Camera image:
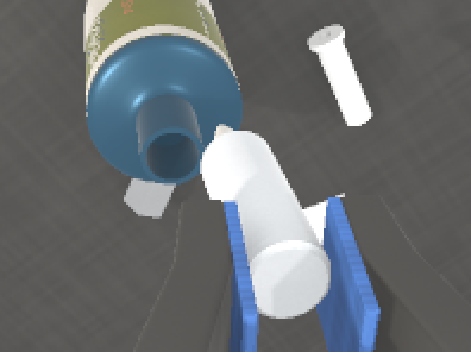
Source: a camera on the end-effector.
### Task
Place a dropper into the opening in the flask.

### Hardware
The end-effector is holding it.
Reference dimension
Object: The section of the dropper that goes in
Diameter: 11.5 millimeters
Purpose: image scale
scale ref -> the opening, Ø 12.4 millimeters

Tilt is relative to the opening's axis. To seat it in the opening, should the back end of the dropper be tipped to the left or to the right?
left
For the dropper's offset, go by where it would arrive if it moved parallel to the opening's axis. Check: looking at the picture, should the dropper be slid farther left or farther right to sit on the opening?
Farther left
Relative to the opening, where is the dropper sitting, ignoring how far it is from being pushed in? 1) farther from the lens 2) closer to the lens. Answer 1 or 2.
2
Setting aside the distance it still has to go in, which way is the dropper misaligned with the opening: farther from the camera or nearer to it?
Nearer
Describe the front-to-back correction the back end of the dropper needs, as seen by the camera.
Leaning away from the camera
